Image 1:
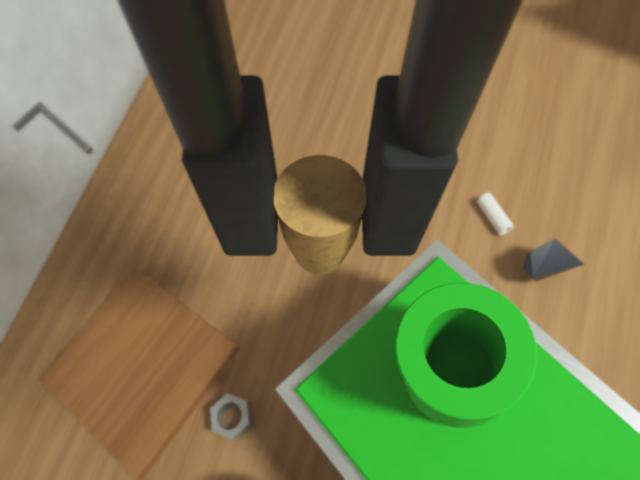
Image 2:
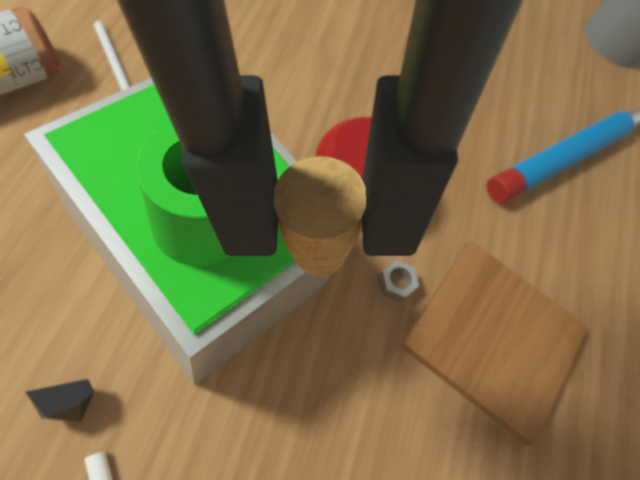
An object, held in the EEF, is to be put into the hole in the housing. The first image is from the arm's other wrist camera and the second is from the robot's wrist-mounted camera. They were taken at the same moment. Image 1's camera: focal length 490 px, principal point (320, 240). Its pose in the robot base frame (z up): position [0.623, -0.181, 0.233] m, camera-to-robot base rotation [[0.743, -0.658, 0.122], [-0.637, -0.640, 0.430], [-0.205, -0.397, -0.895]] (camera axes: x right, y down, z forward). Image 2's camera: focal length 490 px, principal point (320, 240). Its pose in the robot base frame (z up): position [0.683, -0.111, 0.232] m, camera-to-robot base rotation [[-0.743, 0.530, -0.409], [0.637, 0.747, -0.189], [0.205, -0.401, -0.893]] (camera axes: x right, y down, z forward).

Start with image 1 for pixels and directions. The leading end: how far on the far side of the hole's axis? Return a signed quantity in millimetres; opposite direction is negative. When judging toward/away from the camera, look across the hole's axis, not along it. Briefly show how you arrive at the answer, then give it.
Image 1: leading end at (319, 249), hole at (464, 346)
Image 2: leading end at (320, 251), hole at (197, 165)
Let g be the gap along the axis, d the offset away from image 1's camera, and s the offset to the right in image 1
s ≈ -26.3 mm
In image 1 it looks 11.5 mm out along the axis: 0.21 g + 0.82 d + 0.53 s = 11.5
In image 2 it looks -20.6 mm out along the axis: 0.53 g - 0.85 d - 0.06 s = -20.6
Solving: g = 5.6 mm, d = 29.6 mm
Answer: +29.6
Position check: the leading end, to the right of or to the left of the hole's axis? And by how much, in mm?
Left, 26.3 mm
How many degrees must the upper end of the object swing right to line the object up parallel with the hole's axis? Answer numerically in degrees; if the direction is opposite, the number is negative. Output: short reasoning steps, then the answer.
Leading end at (319, 249)
20 mm back along its center line: (319, 211)
If it were straight, that would be at (300, 213)
The difference has a component of 19.3 px right
At about 4.79 px/mm, that's 19.3 / 4.79 = 4.0 mm
Its upper end leans asin(4.0 / 20) = 12° that way, so its leading end points left
Answer: -12
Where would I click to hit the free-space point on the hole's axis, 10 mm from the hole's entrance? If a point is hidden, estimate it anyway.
(466, 337)
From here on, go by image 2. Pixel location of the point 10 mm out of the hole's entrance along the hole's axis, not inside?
(196, 143)
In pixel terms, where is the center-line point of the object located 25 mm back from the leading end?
(320, 202)
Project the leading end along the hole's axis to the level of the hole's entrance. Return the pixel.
(315, 259)
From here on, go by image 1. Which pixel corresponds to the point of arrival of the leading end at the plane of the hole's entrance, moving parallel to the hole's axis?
(324, 257)
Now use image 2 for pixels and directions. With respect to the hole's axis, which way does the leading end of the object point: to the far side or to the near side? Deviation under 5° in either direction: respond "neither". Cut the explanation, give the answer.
neither
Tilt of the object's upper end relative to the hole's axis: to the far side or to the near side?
Near side
